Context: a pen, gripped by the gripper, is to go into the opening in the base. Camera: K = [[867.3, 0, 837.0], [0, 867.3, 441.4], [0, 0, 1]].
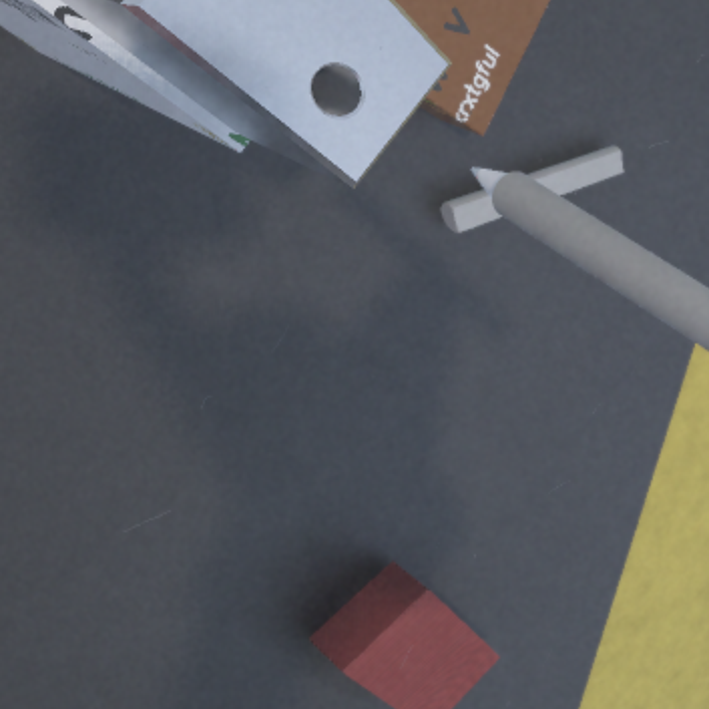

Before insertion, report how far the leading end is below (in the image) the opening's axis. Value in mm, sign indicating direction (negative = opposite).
3.7
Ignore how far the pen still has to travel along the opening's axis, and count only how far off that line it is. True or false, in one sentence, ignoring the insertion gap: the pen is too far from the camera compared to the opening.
True, it is too far from the camera.
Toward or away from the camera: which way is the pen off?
Away from the camera
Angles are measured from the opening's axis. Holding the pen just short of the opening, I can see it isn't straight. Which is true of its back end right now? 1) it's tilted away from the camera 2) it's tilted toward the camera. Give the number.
1
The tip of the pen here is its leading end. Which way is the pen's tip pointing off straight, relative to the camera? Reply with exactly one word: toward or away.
toward
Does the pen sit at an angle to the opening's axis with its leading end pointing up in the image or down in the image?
up
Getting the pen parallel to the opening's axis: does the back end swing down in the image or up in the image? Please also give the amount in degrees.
8° up
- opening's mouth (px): (338, 91)
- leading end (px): (473, 169)
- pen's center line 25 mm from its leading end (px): (575, 234)
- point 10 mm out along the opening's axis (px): (369, 103)
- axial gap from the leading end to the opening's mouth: 34.9 mm
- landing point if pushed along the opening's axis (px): (356, 120)
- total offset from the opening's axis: 5.8 mm
